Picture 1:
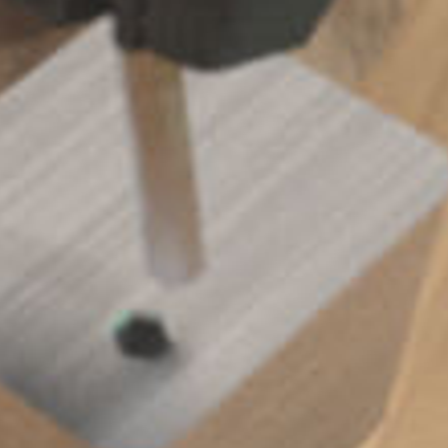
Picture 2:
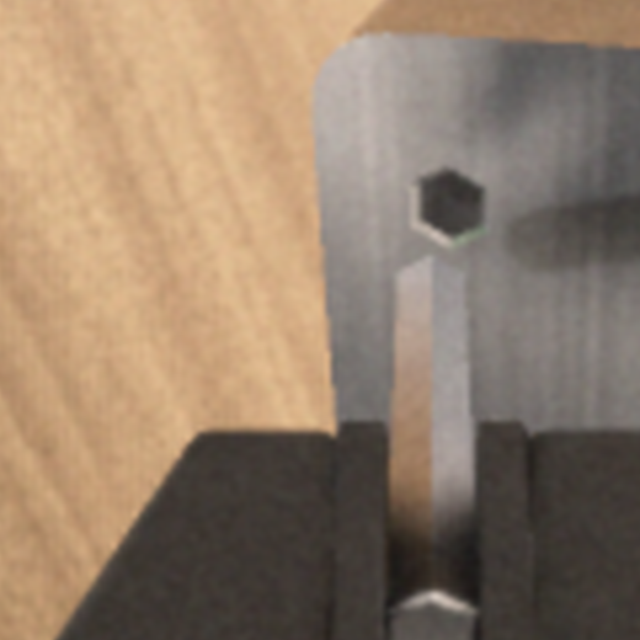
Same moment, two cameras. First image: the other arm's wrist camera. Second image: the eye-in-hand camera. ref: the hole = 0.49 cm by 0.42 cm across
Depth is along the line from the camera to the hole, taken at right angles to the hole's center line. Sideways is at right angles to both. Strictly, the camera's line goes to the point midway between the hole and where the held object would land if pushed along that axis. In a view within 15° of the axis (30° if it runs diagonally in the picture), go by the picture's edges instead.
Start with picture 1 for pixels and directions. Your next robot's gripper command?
Tilt the held object's tail end 12 degrees right and 6 degrees to the near side, pivoting on its tip. Shift the held object 2.0 mm left and 2.7 mm to the near side. Then push it straight in.
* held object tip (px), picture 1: (177, 272)
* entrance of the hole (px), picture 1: (142, 334)
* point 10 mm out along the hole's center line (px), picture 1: (154, 244)
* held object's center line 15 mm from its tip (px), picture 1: (155, 110)
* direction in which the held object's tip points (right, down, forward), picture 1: [0.20, 0.68, 0.71]
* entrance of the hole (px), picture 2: (449, 207)
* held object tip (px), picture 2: (430, 286)
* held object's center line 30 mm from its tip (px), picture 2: (432, 592)
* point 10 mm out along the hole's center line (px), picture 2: (409, 279)
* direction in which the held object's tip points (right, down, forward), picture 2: [0.00, -0.56, 0.83]
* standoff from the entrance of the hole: 4.5 mm
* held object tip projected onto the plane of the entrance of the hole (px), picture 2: (447, 254)
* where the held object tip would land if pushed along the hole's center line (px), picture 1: (171, 312)

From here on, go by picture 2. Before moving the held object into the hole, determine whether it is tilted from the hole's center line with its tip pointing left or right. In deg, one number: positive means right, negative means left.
-12

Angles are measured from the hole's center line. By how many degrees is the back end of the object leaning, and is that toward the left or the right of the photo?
12°, toward the right.
